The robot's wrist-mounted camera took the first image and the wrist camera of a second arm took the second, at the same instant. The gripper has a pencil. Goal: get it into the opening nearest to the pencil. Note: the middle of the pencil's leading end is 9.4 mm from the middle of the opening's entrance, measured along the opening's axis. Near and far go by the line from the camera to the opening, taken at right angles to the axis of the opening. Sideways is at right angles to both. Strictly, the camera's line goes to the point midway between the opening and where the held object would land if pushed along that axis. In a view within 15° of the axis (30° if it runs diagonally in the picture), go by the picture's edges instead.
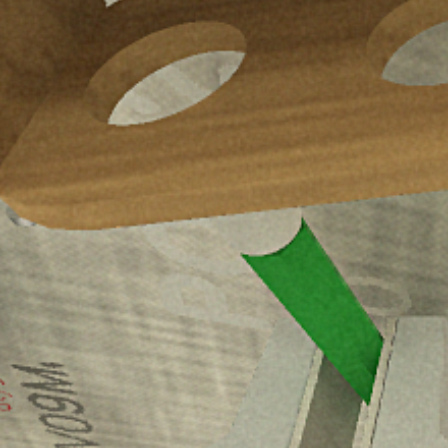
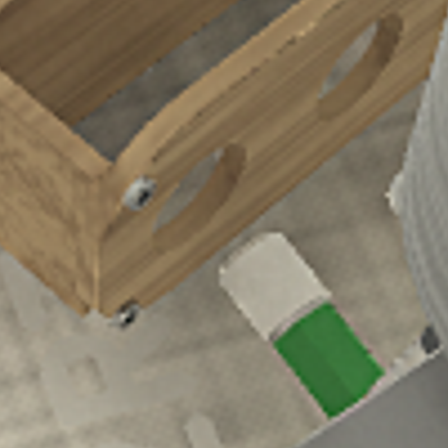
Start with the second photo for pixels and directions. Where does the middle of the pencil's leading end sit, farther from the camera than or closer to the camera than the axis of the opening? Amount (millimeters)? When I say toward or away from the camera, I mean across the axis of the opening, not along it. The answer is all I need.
0.8 mm closer
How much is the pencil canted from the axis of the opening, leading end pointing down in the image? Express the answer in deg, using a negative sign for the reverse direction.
-11.2
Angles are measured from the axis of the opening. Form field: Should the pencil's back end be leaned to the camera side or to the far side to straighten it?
The back end should be leaned 5.3° to the camera side.
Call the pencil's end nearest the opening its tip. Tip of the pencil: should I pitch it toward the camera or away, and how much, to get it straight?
Away, 5.3°
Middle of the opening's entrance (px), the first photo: (186, 99)
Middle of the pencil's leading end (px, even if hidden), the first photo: (223, 170)
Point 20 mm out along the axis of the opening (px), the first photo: (282, 233)
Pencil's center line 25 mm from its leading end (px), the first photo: (309, 284)
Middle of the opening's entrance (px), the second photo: (198, 198)
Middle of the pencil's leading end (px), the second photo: (246, 252)
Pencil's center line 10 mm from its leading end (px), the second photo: (296, 316)
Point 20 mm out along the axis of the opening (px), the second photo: (318, 300)
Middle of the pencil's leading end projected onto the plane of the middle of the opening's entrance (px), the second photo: (190, 204)
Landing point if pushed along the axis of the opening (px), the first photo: (173, 102)
